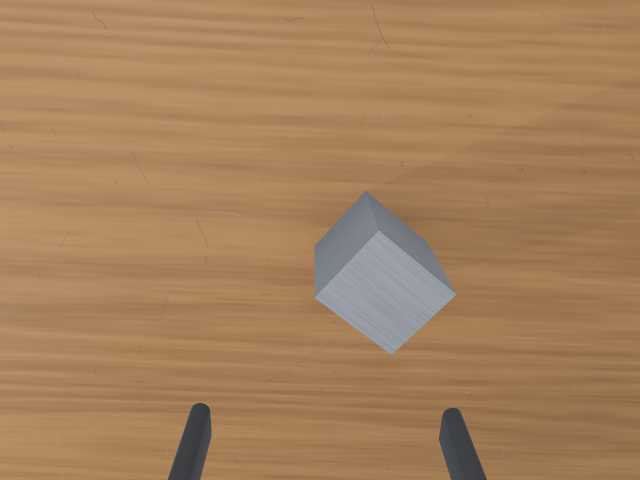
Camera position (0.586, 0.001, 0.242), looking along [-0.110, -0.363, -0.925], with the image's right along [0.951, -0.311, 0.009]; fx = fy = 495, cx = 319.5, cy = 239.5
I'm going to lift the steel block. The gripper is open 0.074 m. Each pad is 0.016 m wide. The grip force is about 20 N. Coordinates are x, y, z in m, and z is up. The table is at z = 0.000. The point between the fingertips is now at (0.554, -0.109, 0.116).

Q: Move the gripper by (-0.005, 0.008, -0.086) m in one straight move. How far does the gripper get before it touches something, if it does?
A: About 0.060 m

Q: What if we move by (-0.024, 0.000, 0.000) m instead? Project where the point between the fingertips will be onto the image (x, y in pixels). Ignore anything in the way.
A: (256, 439)

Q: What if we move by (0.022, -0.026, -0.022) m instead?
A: (400, 416)

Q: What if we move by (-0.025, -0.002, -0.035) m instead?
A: (266, 377)

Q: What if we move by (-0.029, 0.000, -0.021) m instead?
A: (251, 399)
